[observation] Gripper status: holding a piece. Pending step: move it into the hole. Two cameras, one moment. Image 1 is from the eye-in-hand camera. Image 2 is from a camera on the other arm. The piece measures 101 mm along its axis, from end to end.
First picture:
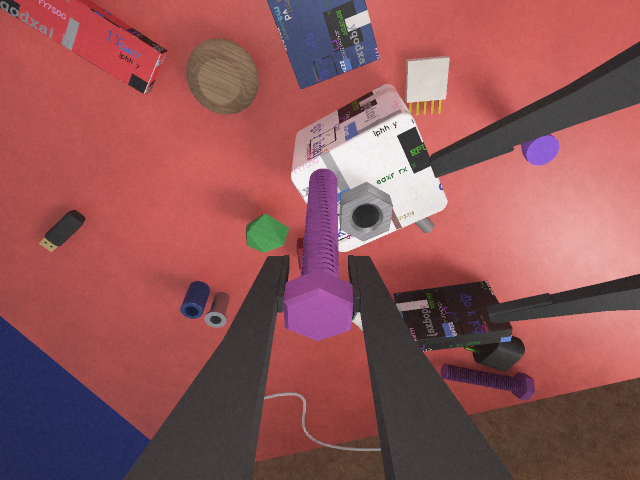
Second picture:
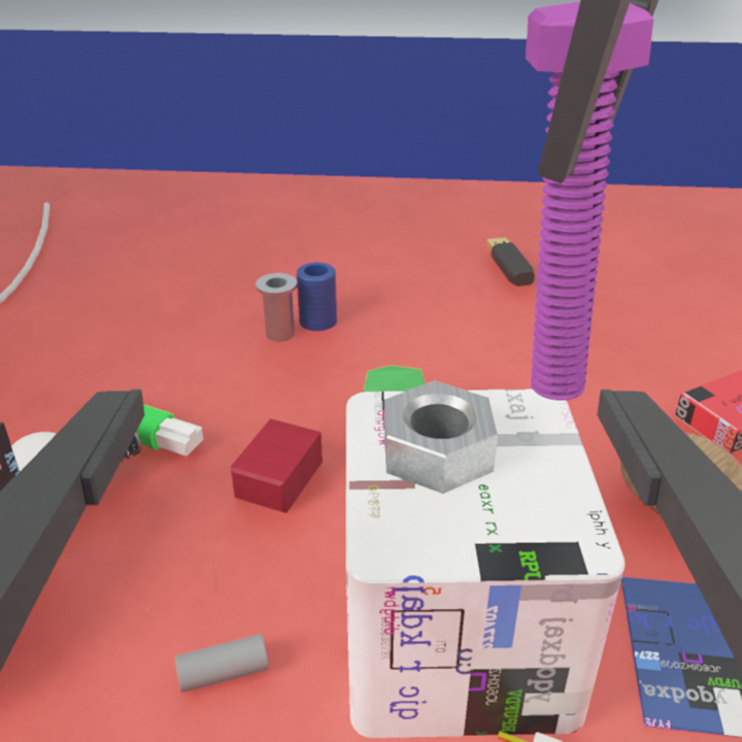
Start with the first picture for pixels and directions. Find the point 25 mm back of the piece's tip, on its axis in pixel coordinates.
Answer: x=322, y=204

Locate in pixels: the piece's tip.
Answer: x=323, y=180

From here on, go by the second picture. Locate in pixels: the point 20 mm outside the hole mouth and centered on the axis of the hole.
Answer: x=443, y=356

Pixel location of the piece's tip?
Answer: x=557, y=387

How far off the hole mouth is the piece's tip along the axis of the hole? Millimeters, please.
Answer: 2 mm

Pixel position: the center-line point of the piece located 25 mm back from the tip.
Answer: x=563, y=310

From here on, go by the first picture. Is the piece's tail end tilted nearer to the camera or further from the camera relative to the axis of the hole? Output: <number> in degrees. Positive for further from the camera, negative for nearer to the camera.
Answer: 4

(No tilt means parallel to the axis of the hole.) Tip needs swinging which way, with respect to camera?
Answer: Away from the camera.

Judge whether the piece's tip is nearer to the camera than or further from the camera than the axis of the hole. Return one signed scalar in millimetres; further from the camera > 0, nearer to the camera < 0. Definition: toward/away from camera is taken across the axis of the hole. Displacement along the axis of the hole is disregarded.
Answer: -29

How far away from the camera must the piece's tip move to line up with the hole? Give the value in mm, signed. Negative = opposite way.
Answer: 29

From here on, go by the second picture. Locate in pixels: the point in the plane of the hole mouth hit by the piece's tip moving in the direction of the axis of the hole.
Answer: x=556, y=392

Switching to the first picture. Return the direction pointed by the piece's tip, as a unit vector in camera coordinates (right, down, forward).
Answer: [0.03, -0.63, 0.78]

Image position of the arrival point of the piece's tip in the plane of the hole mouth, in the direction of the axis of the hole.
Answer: x=323, y=178

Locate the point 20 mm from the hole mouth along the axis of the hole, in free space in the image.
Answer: x=369, y=236

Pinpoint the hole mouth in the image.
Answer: x=366, y=218

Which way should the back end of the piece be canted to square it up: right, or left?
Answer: It should be canted right.

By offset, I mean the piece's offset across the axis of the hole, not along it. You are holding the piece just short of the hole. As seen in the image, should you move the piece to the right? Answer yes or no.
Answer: Yes

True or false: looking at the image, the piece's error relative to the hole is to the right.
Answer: False

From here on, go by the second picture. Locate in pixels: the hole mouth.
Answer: x=439, y=415

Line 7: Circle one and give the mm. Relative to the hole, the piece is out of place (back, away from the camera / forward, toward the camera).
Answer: Back, away from the camera, 17 mm

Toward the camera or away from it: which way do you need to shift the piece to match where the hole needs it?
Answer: Toward

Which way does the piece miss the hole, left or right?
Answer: right

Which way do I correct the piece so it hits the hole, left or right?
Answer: left
